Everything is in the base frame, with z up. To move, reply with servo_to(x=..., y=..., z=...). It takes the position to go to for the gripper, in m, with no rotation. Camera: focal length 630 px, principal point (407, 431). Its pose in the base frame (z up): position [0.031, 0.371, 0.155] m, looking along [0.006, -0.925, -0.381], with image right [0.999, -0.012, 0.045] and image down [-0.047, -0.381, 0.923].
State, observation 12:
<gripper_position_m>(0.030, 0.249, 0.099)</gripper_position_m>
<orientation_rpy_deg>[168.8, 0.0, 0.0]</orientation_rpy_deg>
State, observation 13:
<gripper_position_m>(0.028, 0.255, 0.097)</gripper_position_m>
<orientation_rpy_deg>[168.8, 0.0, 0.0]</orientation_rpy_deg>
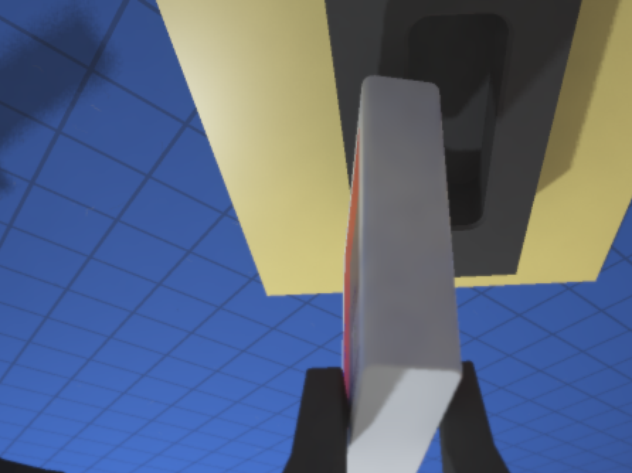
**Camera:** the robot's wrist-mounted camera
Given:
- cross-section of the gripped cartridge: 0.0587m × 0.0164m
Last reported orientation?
[168.8, 0.0, 0.0]

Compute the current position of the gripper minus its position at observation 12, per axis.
(-0.002, 0.006, -0.002)

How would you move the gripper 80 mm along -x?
servo_to(x=-0.052, y=0.255, z=0.097)

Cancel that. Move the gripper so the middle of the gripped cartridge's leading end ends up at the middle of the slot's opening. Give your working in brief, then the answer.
Now at (0.028, 0.255, 0.097)
Move by (0.017, 0.003, -0.011)
x: 0.028 + 0.017 = 0.045
y: 0.255 + 0.003 = 0.258
z: 0.097 - 0.011 = 0.086
Answer: servo_to(x=0.045, y=0.258, z=0.086)
